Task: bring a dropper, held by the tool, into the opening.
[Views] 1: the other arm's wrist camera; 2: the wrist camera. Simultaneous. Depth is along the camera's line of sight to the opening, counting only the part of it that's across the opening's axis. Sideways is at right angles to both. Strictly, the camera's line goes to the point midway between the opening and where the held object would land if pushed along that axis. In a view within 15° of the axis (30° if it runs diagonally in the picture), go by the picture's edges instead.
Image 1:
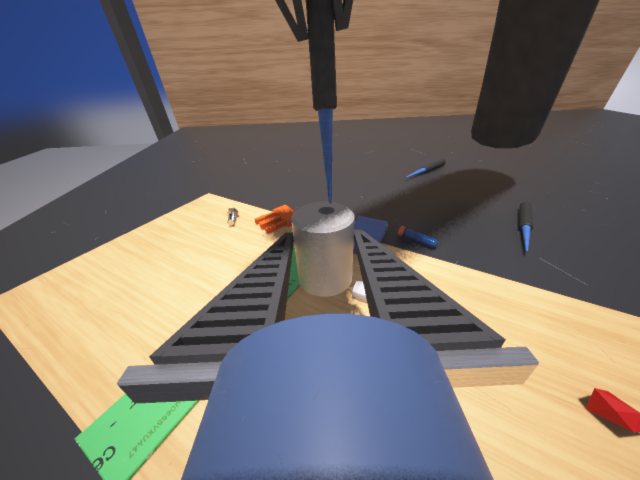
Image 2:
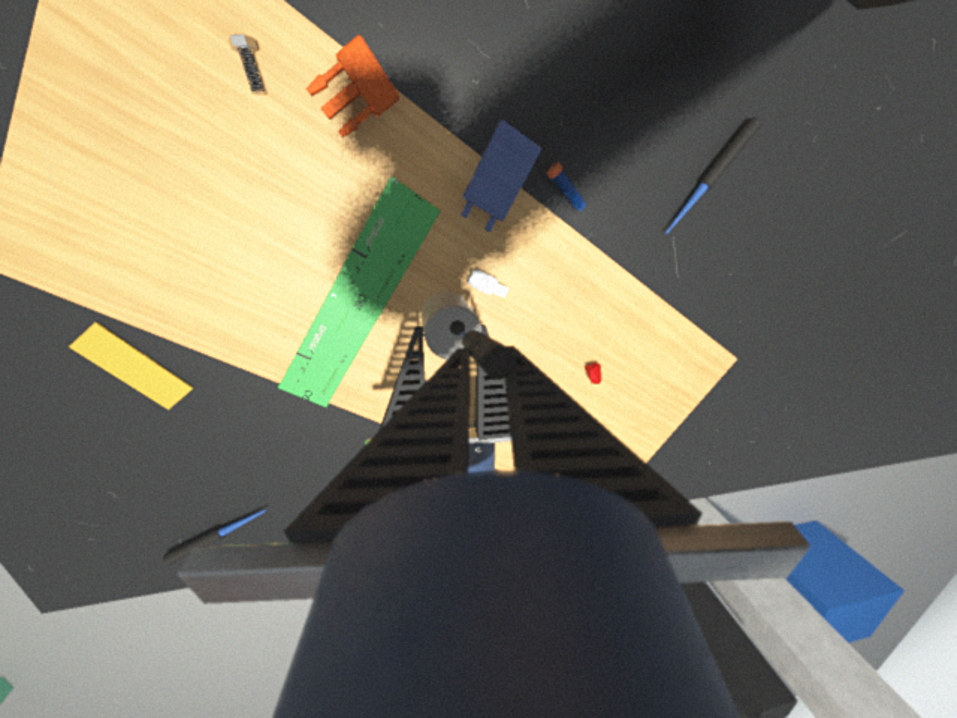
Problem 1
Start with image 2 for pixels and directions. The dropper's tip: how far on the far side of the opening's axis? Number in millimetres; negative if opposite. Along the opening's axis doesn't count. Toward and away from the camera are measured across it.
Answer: 2.5

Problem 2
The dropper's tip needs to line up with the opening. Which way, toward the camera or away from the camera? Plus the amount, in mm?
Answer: 2.5 mm toward

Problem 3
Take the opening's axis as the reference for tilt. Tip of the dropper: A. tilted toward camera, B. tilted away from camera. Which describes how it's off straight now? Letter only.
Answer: B

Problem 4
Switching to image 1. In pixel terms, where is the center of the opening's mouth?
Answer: (326, 210)

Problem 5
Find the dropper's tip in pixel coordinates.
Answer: (330, 203)

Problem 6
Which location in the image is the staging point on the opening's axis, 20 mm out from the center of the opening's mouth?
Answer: (325, 176)

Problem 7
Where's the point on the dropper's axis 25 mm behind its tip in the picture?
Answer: (327, 156)

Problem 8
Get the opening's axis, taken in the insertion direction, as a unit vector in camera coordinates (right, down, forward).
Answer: [0.03, 0.83, 0.56]

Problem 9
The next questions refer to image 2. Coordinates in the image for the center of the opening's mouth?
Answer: (457, 327)

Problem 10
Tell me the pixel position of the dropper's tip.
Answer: (462, 333)

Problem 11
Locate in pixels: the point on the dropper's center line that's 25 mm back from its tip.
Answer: (467, 337)

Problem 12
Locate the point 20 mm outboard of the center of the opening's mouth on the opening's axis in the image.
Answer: (462, 337)

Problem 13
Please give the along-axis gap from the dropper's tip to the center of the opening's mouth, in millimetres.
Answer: 5.3

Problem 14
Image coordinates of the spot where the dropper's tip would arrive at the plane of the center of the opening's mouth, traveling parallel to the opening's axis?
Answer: (461, 330)

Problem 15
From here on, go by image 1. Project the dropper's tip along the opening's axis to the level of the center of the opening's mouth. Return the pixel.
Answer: (330, 211)

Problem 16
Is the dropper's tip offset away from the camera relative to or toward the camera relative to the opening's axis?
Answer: toward
